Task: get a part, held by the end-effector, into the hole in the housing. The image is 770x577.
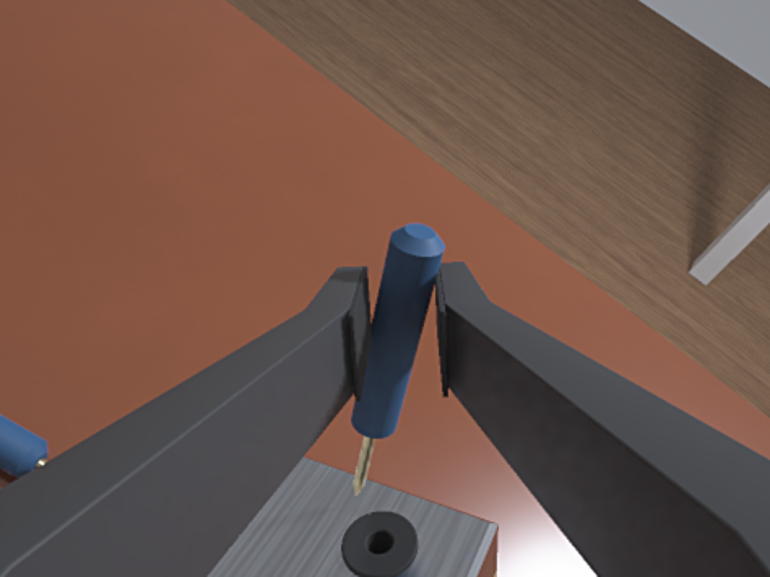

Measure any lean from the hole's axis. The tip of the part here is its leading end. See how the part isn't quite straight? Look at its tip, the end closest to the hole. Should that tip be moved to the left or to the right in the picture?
Right

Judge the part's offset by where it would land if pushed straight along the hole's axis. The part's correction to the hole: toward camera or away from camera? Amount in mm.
Toward camera, 11.0 mm.

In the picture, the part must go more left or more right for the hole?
More right

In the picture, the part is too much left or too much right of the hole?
Too much left

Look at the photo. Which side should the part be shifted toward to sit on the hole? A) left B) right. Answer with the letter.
B
